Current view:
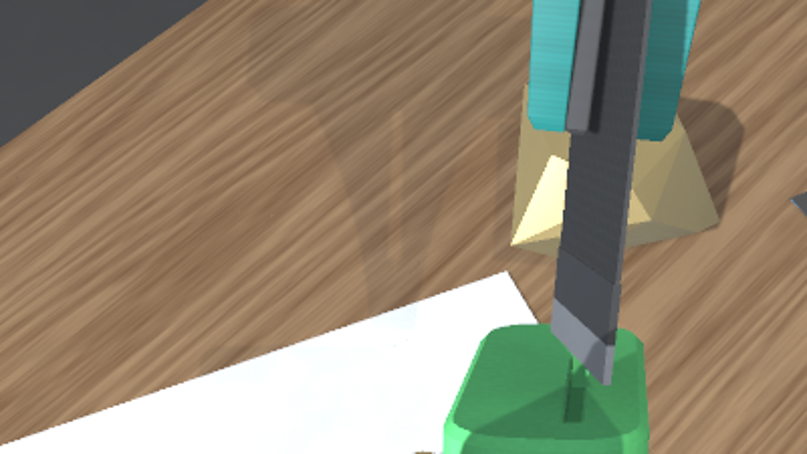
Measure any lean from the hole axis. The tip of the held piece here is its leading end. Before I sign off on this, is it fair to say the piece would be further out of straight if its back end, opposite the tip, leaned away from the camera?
Yes
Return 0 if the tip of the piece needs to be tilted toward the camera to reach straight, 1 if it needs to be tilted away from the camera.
1
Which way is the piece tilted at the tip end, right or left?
Left
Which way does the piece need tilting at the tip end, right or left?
Right
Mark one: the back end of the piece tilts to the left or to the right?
right
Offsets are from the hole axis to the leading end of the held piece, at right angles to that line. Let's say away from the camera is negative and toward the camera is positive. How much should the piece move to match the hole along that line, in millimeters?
+4.5 mm
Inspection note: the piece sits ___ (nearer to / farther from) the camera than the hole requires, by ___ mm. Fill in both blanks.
Farther from, 4.5 mm
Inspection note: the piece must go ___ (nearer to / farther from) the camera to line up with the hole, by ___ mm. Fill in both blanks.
Nearer to, 4.5 mm
